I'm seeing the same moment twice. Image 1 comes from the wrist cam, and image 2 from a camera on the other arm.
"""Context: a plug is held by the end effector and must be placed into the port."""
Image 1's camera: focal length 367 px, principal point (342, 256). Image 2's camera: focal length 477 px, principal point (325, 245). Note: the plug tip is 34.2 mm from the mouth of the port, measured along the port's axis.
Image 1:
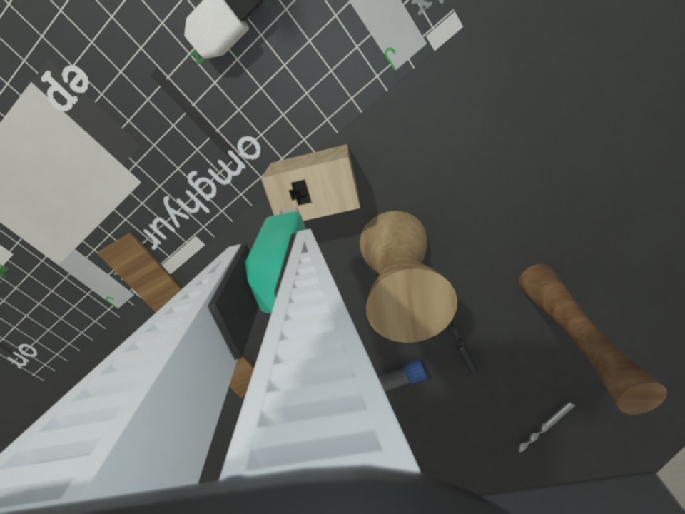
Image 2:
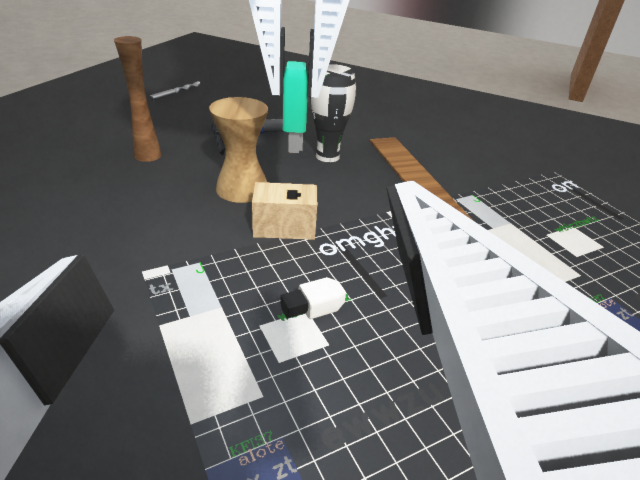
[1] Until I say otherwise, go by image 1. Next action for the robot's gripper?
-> It's lined up and straight, so slide it straight in.
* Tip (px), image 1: (293, 219)
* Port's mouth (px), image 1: (301, 192)
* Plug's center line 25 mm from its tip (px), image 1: (285, 247)
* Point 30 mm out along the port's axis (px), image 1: (294, 215)
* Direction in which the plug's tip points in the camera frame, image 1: [0.00, -0.48, 0.88]
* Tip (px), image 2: (293, 148)
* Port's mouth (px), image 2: (292, 194)
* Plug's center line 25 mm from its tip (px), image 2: (294, 111)
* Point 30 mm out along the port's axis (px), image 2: (293, 154)
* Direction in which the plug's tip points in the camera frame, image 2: [-0.07, 0.79, 0.61]
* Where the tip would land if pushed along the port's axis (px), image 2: (292, 194)
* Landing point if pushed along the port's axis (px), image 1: (301, 192)
